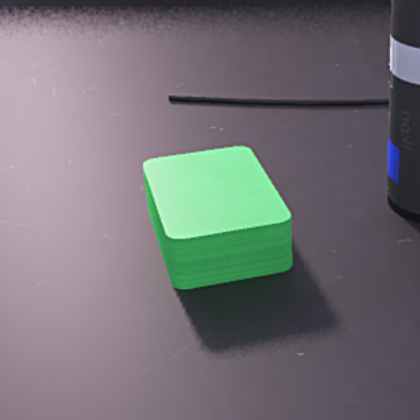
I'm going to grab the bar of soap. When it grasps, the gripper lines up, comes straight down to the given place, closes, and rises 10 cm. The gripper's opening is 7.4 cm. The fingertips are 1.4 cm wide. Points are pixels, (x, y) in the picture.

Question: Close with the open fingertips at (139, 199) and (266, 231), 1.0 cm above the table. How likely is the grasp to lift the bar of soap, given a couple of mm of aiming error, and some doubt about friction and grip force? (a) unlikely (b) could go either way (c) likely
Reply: a
